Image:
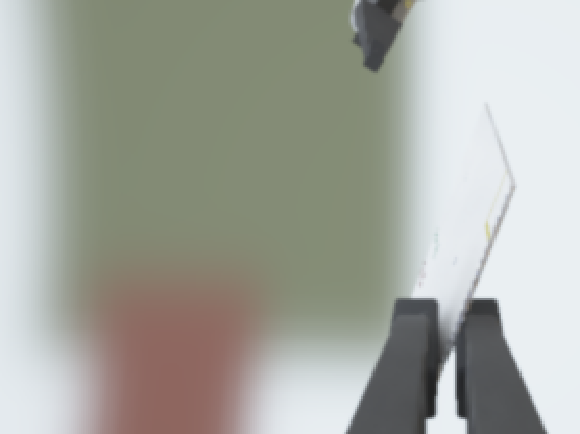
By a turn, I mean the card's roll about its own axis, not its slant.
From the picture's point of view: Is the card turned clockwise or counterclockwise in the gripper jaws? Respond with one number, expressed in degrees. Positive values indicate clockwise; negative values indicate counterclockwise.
+20
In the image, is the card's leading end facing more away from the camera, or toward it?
Away
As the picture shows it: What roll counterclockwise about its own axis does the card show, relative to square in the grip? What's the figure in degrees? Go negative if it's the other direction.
-20
